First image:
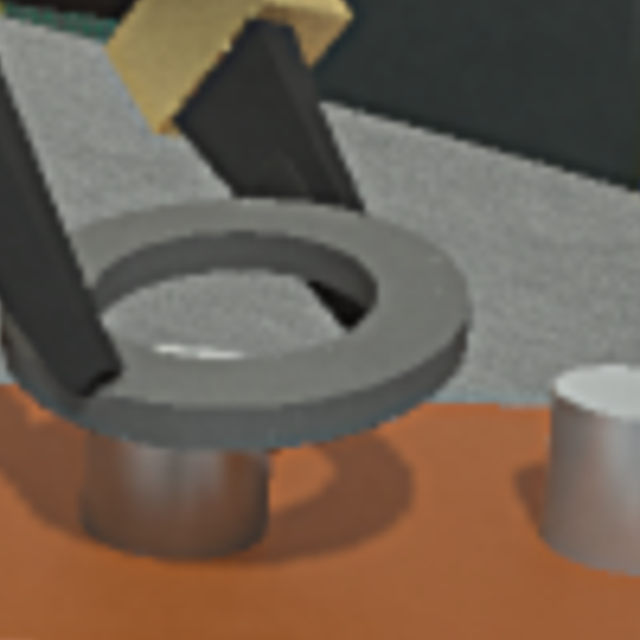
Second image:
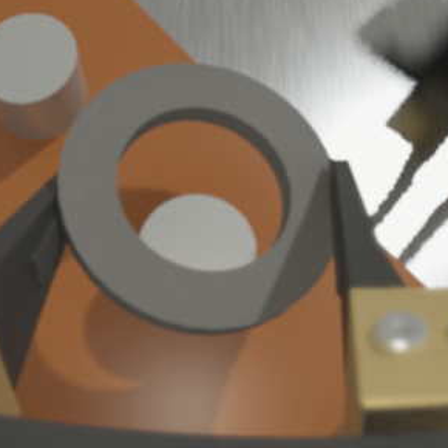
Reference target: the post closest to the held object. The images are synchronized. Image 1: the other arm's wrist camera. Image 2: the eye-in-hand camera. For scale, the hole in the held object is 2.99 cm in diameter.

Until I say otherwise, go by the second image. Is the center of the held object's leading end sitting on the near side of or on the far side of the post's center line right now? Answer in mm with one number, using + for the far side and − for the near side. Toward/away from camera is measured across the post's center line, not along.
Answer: 7.8
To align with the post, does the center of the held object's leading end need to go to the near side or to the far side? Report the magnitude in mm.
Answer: near side, 7.8 mm
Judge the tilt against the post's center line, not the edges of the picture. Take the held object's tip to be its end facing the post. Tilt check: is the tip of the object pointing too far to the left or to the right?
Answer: left
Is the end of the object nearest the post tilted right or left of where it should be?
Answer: left
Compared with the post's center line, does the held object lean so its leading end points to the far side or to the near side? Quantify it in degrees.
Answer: near side, 6 degrees
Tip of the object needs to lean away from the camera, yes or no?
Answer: Yes
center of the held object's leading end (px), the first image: [234, 332]
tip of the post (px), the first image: [180, 373]
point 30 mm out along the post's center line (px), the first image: [191, 99]
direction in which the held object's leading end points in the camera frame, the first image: [0.06, 0.89, 0.45]
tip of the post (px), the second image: [197, 250]
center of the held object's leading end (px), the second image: [199, 196]
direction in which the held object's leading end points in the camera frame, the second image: [-0.34, 0.54, 0.77]
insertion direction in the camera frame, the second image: [-0.16, 0.48, 0.86]
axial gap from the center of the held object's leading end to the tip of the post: 6.5 mm
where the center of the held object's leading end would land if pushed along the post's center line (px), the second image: [199, 208]
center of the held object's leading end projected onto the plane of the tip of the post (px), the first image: [231, 391]
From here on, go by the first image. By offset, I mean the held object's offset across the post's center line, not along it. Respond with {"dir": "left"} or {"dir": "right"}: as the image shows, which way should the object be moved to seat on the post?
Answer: {"dir": "left"}
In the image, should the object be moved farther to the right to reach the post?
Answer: No
